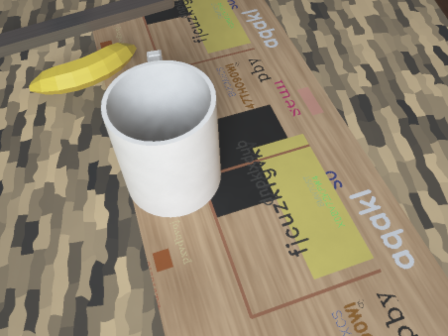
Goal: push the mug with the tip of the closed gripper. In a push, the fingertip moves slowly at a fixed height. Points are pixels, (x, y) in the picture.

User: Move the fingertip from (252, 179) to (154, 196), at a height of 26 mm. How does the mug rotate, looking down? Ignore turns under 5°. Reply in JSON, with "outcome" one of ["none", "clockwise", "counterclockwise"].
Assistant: {"outcome": "clockwise"}

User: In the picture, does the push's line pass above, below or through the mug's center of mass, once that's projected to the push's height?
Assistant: Below it

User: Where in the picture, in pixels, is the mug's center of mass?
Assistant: (167, 140)

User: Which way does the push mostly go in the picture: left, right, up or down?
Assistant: left
